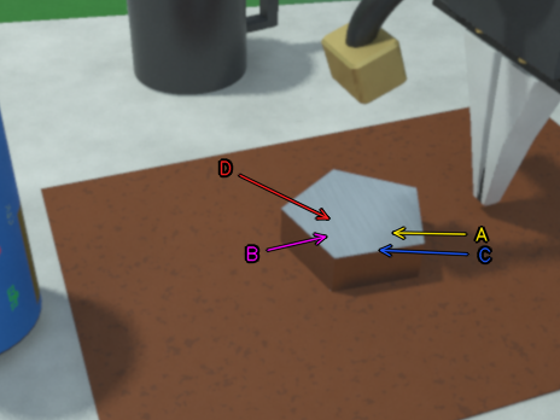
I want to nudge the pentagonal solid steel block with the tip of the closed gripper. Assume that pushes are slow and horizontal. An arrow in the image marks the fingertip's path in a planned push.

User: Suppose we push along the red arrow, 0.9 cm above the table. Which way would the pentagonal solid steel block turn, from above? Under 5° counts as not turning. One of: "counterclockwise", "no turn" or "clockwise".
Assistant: no turn
